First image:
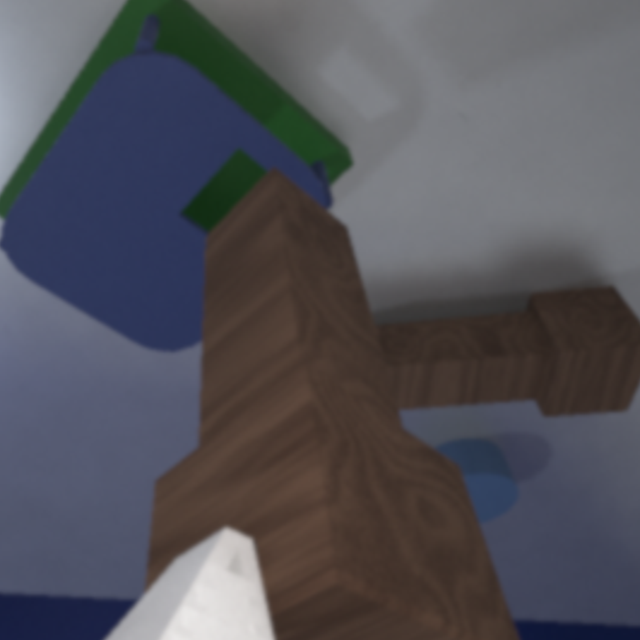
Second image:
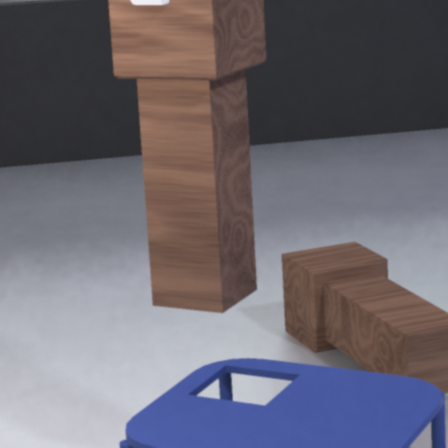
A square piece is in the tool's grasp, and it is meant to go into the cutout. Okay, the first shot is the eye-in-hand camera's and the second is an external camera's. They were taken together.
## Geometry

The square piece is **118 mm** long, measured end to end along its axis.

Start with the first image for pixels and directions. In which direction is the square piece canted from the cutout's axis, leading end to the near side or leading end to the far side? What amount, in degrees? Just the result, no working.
0°
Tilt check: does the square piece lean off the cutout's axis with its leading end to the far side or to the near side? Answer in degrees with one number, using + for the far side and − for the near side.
0
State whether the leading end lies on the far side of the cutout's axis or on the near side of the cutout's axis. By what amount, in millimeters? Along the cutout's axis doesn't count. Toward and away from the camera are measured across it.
9.6 mm to the near side
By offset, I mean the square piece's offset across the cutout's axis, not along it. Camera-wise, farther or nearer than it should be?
Nearer
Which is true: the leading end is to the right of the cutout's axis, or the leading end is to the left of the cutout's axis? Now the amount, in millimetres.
9.3 mm right
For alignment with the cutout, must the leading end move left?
yes
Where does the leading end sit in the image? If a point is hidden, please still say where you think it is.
x=275, y=232
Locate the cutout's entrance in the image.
x=243, y=209
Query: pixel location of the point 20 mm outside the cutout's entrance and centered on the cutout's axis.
x=244, y=242
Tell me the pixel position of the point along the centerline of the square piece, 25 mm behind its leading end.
x=282, y=285
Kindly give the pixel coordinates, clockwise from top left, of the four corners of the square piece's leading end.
x=273, y=165, x=347, y=226, x=277, y=289, x=205, y=237
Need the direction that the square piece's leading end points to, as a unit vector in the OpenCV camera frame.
[0.01, -0.68, 0.73]
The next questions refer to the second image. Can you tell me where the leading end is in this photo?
x=205, y=297
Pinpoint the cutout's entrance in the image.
x=244, y=384
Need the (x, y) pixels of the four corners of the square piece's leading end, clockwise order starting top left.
x=152, y=305, x=189, y=283, x=257, y=289, x=222, y=313
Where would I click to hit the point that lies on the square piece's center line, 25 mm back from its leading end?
x=201, y=230
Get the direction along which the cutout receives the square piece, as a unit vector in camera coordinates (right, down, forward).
[0.06, 0.97, 0.22]
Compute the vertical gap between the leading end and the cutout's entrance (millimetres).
31.5
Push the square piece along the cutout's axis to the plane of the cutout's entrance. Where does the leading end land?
x=210, y=380
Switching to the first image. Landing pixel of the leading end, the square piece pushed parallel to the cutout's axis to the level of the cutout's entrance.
x=270, y=179
